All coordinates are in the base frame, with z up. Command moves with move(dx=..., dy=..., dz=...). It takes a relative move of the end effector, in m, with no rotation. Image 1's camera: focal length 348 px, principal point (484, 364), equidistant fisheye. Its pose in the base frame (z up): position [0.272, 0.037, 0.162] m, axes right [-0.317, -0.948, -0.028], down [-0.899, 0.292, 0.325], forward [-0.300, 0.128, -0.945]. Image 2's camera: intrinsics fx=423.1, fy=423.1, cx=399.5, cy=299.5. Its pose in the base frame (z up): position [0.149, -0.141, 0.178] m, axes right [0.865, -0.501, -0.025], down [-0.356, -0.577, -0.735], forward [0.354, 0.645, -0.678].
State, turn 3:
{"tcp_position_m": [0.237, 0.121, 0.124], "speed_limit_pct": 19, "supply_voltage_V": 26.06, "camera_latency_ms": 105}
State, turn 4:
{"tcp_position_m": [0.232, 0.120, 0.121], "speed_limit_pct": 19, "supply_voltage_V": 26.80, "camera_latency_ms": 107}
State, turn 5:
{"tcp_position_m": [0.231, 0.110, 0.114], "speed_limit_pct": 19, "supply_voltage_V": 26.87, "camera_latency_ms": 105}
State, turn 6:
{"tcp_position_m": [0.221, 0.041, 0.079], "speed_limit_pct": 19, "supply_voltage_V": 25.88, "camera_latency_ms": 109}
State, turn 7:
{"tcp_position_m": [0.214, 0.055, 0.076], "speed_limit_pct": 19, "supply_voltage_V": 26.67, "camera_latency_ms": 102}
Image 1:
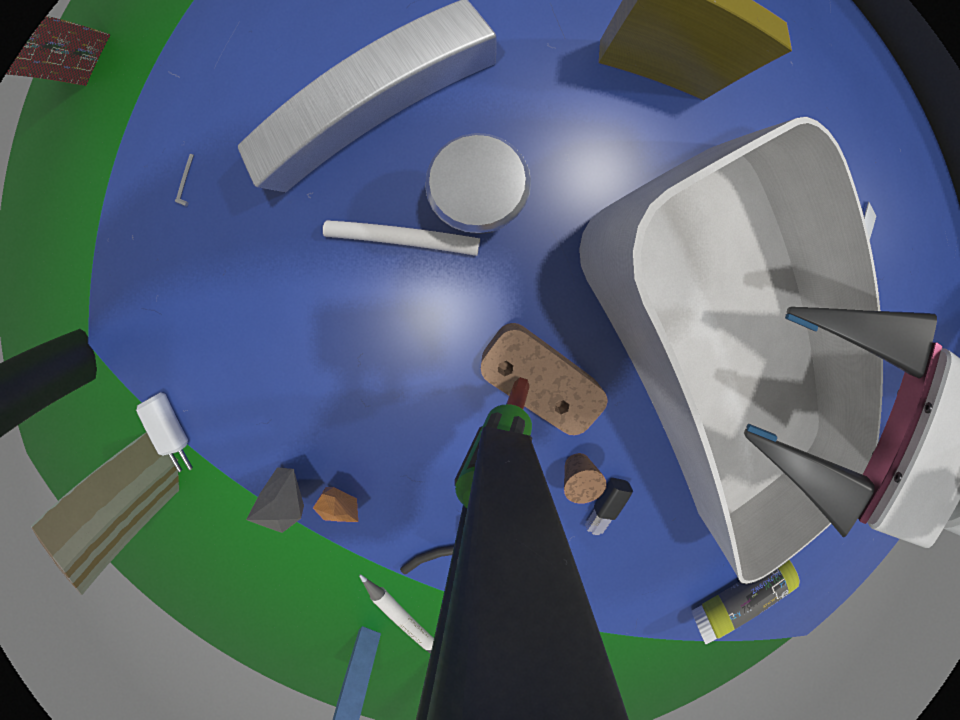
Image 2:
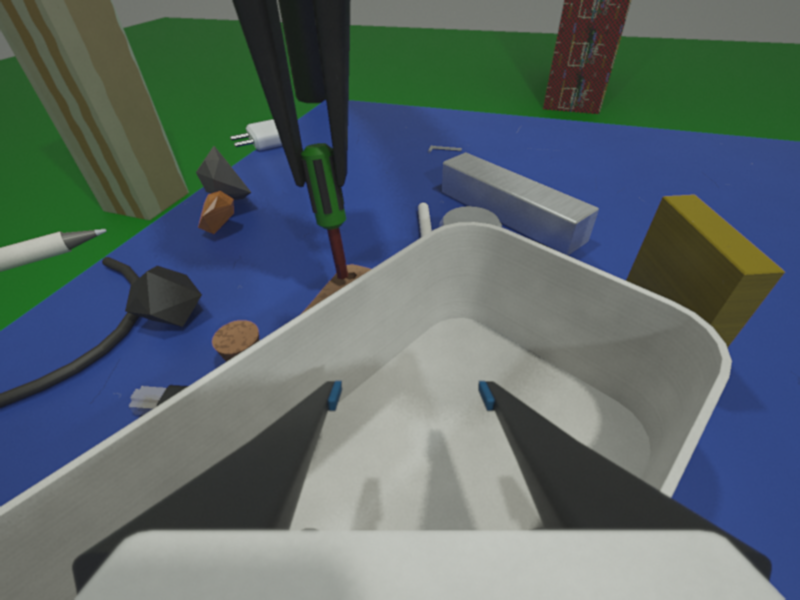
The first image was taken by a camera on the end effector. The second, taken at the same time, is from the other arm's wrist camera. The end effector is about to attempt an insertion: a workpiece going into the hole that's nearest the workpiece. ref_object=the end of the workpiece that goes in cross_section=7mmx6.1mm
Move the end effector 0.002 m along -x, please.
move(dx=-0.002, dy=0.000, dz=0.000)
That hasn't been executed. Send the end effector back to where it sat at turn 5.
move(dx=0.017, dy=0.055, dz=0.038)
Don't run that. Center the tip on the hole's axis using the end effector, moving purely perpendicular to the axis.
move(dx=0.007, dy=0.005, dz=0.000)
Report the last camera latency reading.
102 ms
